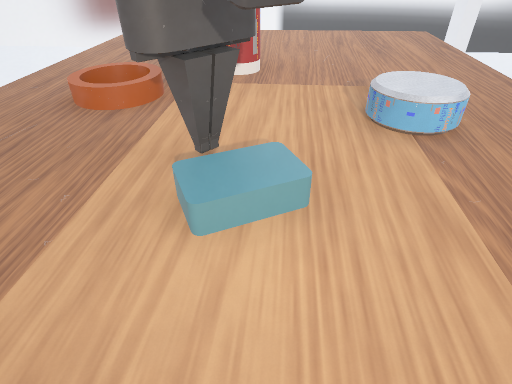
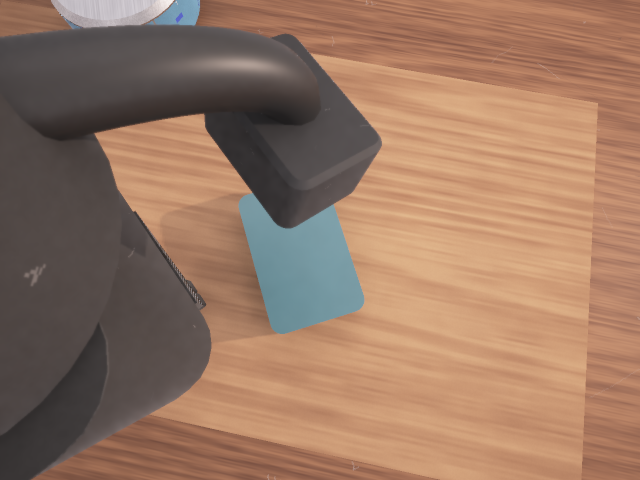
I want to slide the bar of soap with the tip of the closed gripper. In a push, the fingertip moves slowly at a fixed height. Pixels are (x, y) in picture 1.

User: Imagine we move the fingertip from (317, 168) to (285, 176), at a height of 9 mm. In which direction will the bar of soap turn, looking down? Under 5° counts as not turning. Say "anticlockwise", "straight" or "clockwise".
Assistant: straight
